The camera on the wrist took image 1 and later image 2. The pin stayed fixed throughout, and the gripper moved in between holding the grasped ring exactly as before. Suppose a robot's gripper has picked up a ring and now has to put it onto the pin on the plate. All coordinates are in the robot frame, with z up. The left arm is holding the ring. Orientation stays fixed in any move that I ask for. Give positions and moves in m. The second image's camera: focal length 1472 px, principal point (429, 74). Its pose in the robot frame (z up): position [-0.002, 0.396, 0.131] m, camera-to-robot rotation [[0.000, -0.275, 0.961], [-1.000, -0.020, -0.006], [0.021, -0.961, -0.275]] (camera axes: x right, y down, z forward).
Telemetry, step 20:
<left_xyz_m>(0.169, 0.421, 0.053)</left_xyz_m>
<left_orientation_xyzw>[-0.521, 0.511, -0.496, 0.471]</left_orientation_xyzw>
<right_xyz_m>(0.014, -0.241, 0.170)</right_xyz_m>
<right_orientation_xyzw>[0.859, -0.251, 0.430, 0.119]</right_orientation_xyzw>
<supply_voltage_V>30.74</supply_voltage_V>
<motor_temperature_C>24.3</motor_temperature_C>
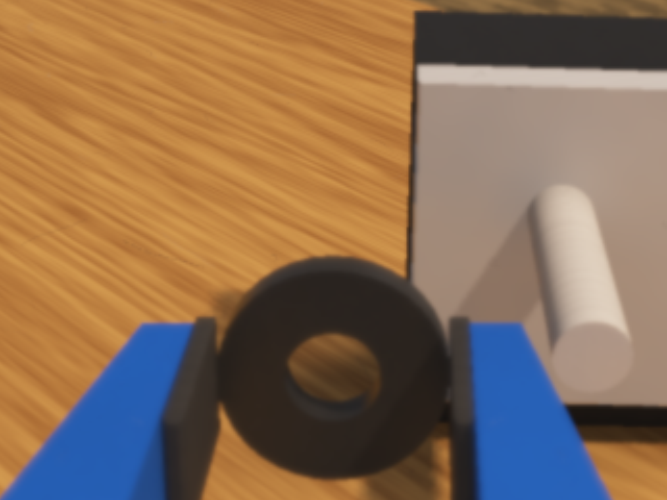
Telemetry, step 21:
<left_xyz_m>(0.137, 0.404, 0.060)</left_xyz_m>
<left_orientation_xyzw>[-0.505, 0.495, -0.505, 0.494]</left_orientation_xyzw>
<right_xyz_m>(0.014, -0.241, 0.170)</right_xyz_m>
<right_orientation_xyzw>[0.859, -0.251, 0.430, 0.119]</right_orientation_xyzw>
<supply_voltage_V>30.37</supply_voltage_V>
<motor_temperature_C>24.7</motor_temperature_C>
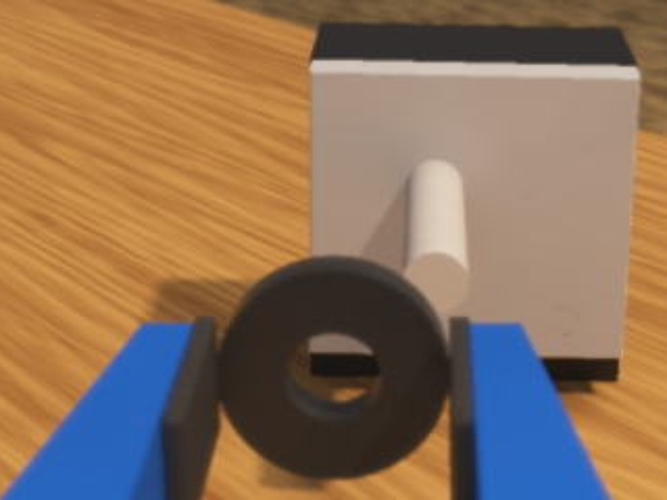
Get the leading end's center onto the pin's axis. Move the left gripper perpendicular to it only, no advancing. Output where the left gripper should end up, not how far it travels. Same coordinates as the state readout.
(0.137, 0.393, 0.054)

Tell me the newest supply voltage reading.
30.37 V
